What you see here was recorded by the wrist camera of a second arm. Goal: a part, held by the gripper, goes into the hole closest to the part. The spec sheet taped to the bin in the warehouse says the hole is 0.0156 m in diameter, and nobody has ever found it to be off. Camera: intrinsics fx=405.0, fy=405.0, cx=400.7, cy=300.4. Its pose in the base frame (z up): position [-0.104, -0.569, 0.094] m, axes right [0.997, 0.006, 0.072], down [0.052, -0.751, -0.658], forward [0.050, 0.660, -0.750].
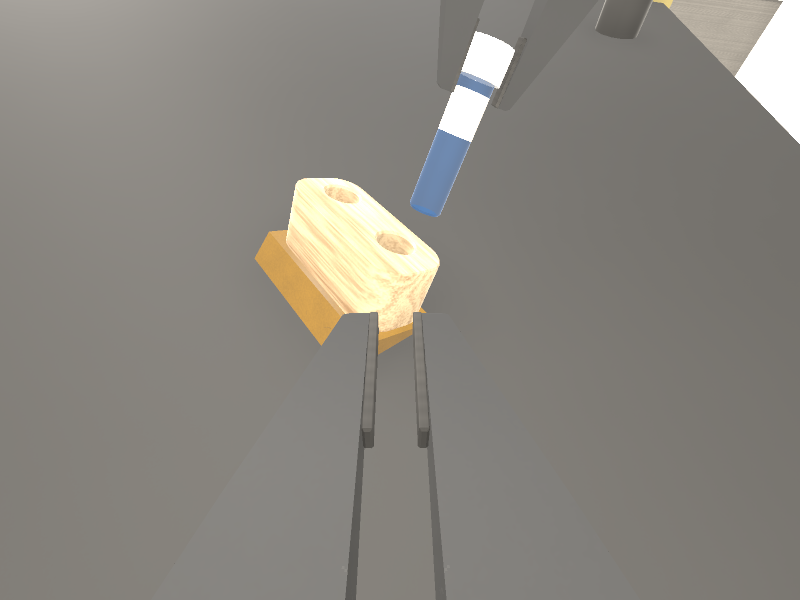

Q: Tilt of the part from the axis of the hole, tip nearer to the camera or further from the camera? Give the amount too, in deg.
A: nearer, 10°
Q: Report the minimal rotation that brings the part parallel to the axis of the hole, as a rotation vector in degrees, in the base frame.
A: [9, -3, -2]
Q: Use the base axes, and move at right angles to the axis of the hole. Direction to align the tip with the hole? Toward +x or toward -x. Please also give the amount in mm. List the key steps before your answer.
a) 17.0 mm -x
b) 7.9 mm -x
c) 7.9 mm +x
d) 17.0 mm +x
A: Move to the right ≈ -6.0 mm, along [0.95, -0.23, -0.20]
Move further from the camera ≈ -12.1 mm, along [0.18, 0.95, -0.24]
x: -6.0 × 0.95 + -12.1 × 0.18 = -7.9 mm
=> b
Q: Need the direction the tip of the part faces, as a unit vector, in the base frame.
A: [-0.29, -0.35, -0.89]
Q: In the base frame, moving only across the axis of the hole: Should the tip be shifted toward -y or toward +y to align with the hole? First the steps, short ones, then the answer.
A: Move to the right ≈ -6.0 mm, along [0.95, -0.23, -0.20]
Move further from the camera ≈ -12.1 mm, along [0.18, 0.95, -0.24]
y: -6.0 × -0.23 + -12.1 × 0.95 = -10.1 mm
=> -y
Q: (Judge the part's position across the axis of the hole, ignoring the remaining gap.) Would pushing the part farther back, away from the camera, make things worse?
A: Yes
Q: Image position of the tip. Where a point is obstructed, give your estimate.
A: (424, 210)
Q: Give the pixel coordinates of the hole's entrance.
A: (396, 242)
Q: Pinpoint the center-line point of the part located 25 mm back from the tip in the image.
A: (449, 149)
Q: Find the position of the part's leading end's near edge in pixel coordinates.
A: (423, 213)
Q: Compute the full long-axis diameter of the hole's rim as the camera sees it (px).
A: 39 px
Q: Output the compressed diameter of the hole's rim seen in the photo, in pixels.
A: 18 px
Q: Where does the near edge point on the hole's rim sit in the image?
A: (392, 250)
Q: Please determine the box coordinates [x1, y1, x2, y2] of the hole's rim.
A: [377, 231, 414, 253]
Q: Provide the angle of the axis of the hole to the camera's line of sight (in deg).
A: 62°
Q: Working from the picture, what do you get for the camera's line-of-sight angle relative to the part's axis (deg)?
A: 78°
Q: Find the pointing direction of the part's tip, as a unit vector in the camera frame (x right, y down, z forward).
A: [-0.35, 0.84, 0.42]
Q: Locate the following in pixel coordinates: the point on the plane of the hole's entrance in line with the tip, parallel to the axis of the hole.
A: (414, 234)
